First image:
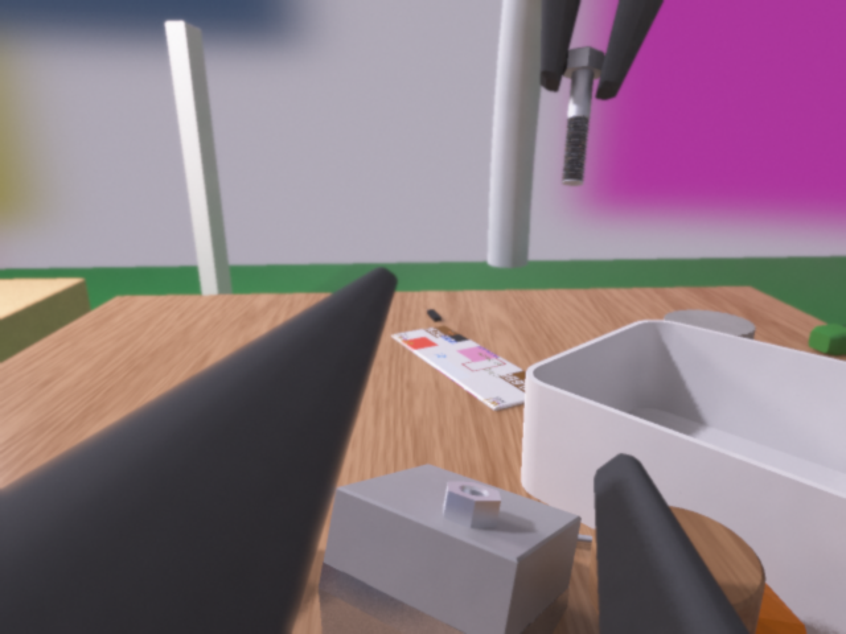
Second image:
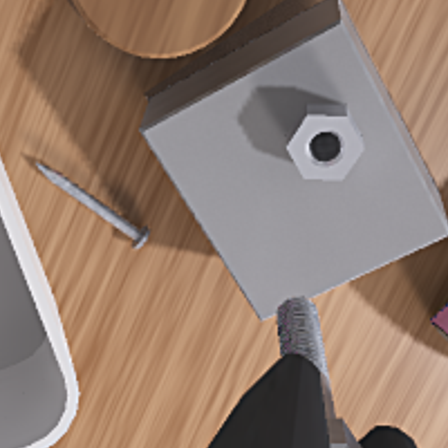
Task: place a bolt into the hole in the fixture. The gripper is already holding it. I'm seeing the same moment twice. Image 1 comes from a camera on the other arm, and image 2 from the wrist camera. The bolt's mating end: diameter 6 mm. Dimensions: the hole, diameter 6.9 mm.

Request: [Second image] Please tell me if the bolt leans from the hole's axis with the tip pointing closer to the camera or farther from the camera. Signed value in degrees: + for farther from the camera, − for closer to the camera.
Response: -3
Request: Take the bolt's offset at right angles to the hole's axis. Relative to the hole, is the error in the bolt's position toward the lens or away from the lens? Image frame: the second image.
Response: Toward the lens
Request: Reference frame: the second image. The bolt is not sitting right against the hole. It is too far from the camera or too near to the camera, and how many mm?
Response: Too near to the camera, by 9.7 mm.
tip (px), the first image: (572, 183)
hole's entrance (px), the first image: (473, 490)
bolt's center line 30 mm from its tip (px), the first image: (583, 70)
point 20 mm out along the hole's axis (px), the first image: (486, 420)
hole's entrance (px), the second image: (325, 148)
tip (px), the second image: (296, 313)
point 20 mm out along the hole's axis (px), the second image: (328, 184)
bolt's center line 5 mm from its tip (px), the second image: (299, 333)
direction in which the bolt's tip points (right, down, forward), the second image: [0.01, -0.55, 0.83]
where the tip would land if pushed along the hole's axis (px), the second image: (293, 107)
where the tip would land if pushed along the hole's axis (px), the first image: (513, 502)
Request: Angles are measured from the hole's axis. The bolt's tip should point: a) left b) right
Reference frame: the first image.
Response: a
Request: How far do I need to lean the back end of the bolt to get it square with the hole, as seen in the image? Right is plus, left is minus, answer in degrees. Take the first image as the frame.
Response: 5°
